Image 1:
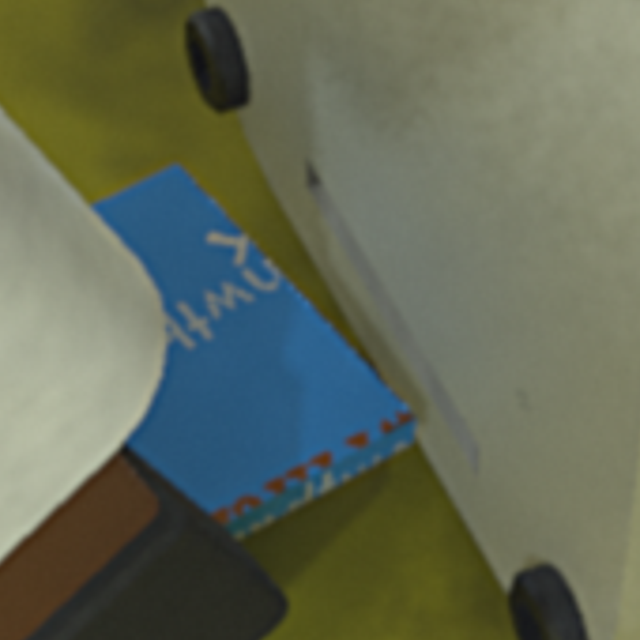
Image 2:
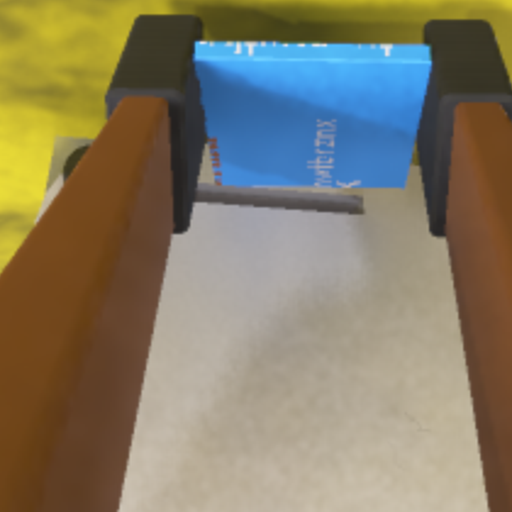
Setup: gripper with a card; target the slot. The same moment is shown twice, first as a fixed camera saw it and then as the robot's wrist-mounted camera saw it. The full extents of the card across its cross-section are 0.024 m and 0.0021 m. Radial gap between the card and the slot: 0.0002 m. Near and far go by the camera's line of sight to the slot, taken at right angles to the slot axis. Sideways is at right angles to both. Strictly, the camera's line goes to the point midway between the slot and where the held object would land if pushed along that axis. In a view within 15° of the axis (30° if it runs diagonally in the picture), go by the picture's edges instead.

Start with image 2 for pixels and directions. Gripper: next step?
Tilt the card's back end 11 degrees right and 6 degrees away from the camera, pivoting on its leading end. Move the card 3.1 mm left and 2.8 mm toward the camera. Then guide it straight in.
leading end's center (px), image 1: (294, 297)
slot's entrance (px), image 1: (389, 311)
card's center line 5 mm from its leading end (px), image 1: (224, 334)
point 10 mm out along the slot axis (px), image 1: (230, 361)
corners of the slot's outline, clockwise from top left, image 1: (307, 158), (479, 446), (477, 475), (307, 187)
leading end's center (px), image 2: (310, 179)
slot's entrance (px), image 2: (272, 198)
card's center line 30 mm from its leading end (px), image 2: (312, 61)
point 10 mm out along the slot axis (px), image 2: (289, 166)
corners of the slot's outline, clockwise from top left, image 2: (179, 181), (363, 196), (364, 215), (177, 200)
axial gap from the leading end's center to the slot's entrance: 4.3 mm
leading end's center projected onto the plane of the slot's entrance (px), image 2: (303, 192)
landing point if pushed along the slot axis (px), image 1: (361, 277)
